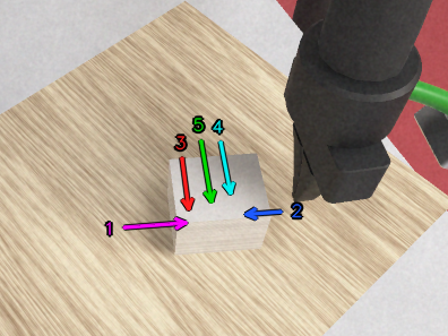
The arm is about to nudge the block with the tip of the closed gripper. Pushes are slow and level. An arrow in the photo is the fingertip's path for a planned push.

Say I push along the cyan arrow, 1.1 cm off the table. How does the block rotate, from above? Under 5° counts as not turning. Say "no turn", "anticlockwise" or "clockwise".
clockwise
